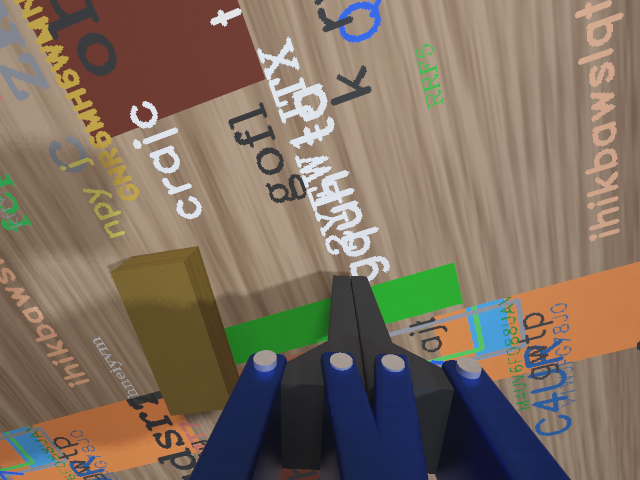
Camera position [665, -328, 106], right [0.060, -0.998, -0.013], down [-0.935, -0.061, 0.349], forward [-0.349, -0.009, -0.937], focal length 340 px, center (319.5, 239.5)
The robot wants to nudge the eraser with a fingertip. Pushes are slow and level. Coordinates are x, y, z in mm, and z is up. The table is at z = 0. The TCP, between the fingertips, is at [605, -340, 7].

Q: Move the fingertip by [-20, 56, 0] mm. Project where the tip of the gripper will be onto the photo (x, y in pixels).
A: [184, 345]

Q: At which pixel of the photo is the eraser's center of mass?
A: [184, 334]

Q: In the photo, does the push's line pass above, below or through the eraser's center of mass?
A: Below it

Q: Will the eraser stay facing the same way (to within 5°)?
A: No.

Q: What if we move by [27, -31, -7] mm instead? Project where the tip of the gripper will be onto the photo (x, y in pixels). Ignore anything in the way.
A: [447, 229]

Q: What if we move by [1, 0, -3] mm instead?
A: [347, 299]

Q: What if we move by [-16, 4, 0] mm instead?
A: [332, 346]

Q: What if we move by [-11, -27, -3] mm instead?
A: [420, 332]

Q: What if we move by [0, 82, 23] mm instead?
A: [48, 334]
